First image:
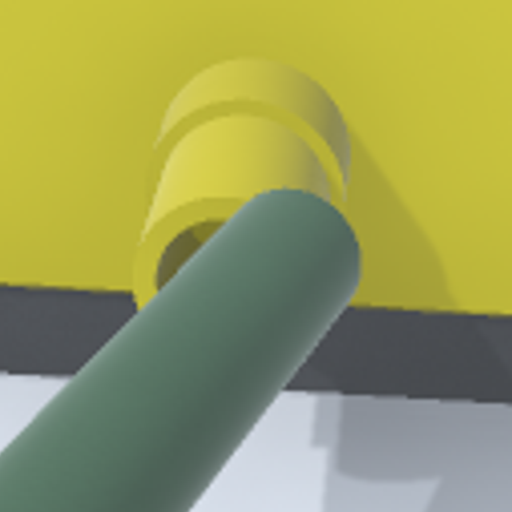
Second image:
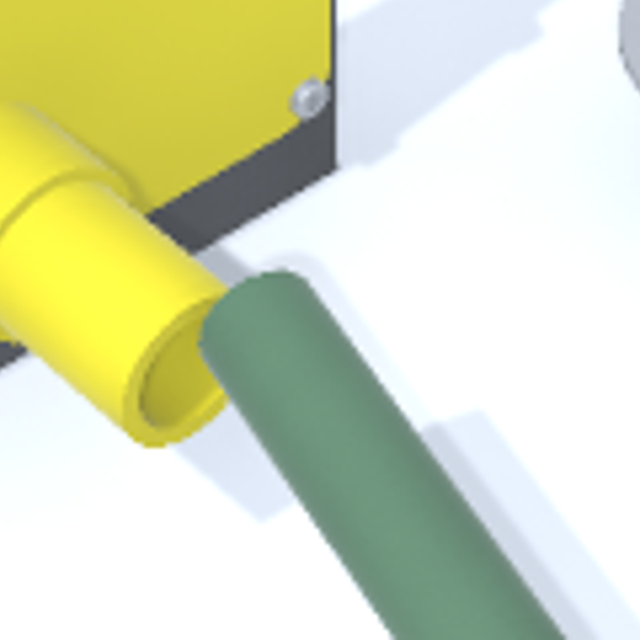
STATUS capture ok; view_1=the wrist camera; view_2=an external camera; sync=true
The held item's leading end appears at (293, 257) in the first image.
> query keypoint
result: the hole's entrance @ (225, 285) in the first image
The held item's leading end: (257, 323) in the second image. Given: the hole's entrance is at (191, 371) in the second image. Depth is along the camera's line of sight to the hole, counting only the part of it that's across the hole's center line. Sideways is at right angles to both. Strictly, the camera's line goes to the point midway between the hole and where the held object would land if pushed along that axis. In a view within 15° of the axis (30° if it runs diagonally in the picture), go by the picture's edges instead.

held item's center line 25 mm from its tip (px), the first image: (221, 340)
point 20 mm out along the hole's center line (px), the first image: (209, 359)
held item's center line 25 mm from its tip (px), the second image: (346, 449)
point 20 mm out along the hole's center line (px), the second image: (293, 458)
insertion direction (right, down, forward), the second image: [-0.69, -0.40, 0.60]
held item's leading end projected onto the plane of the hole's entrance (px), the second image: (240, 308)
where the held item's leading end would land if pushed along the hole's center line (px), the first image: (295, 245)
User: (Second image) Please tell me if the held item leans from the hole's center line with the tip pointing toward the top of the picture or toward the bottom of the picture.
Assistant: up
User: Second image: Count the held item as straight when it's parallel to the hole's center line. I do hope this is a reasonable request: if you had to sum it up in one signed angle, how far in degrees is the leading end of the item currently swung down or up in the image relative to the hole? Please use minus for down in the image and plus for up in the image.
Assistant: +11.3°
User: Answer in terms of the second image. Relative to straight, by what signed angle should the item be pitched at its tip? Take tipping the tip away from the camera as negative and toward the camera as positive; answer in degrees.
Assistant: +8.5°
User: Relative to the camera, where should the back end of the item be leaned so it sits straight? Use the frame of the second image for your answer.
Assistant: Away from the camera
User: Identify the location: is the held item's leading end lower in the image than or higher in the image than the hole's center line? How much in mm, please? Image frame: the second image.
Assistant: 9.7 mm higher
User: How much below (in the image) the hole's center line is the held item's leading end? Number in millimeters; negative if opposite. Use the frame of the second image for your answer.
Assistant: -9.7
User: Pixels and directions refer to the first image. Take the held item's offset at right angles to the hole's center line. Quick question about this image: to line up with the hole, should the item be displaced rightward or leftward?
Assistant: It should be displaced leftward.
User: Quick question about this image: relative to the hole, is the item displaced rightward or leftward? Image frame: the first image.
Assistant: It's displaced rightward.
